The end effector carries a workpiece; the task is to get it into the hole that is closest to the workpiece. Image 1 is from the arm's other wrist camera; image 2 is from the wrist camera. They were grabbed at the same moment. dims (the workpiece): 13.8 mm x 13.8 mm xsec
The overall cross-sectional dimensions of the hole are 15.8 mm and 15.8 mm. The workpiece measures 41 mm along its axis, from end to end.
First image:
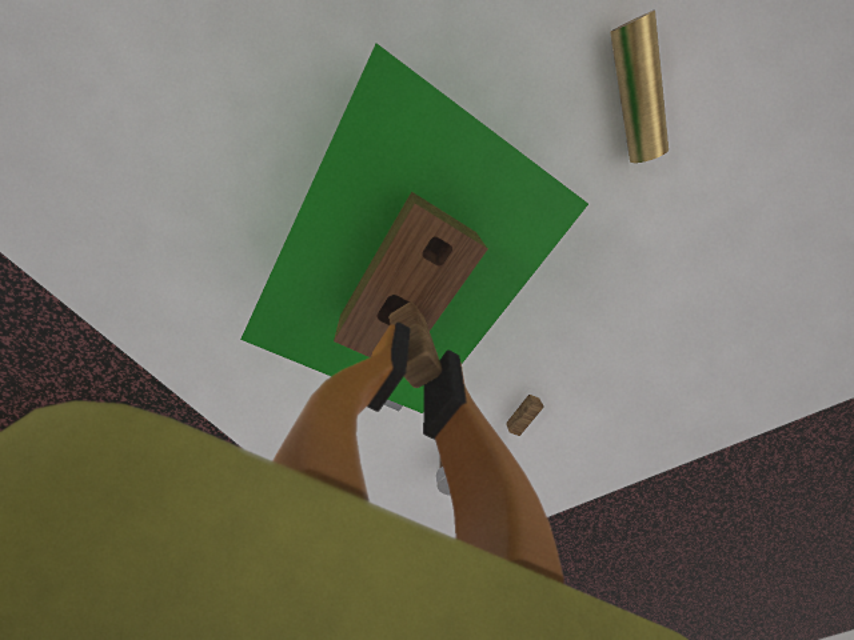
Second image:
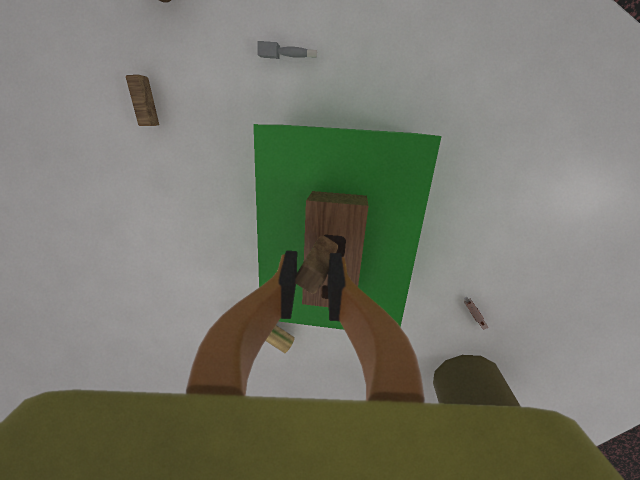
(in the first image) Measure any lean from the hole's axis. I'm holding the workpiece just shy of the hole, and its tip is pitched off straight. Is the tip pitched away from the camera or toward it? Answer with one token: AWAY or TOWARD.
TOWARD

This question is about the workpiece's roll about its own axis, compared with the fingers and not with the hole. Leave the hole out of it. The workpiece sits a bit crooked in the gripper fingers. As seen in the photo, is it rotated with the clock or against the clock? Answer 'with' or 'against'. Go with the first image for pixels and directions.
with

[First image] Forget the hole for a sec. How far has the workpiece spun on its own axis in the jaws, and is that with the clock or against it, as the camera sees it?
27 degrees with the clock

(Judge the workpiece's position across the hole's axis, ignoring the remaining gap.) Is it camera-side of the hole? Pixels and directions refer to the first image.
No.

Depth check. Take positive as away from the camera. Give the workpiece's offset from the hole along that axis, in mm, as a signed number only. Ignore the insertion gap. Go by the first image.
+2

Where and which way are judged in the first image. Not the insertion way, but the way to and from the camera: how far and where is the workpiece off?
2 mm too far from the camera

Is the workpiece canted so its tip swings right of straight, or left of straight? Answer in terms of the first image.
Left

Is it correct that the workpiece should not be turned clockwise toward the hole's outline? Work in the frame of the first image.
Yes

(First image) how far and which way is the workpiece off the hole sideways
4 mm right
